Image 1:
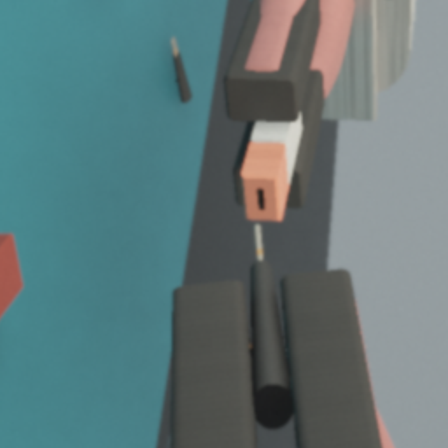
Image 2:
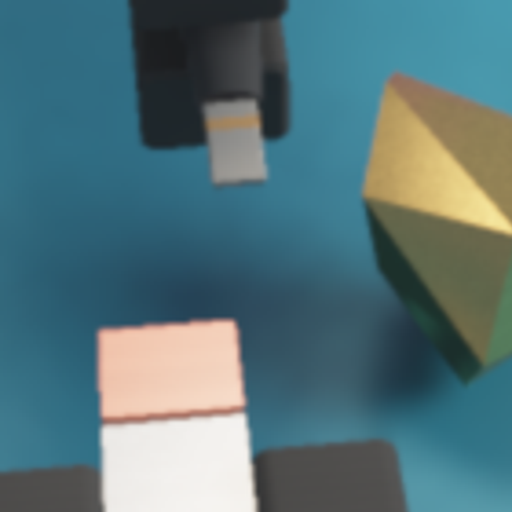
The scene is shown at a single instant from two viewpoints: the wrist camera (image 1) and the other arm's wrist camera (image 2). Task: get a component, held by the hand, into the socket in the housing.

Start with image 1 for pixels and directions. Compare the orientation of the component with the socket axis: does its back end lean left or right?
Right
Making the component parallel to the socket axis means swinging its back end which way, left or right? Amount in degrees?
Left, 12°
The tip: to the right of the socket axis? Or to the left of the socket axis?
Right
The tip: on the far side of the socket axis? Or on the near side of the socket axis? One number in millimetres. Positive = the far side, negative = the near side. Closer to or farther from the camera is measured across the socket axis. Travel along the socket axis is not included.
-5.8
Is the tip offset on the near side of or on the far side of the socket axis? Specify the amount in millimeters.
Near side, 5.8 mm
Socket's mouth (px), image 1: (260, 199)
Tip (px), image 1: (258, 235)
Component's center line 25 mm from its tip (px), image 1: (271, 385)
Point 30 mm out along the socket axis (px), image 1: (220, 357)
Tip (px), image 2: (239, 183)
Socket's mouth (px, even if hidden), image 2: (169, 354)
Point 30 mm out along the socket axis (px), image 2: (149, 82)
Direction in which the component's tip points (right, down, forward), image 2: [0.12, 0.72, -0.68]
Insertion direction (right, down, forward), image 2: [0.10, 0.55, -0.83]
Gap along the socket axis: 14.0 mm
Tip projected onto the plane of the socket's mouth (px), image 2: (255, 318)
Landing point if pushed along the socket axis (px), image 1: (274, 169)
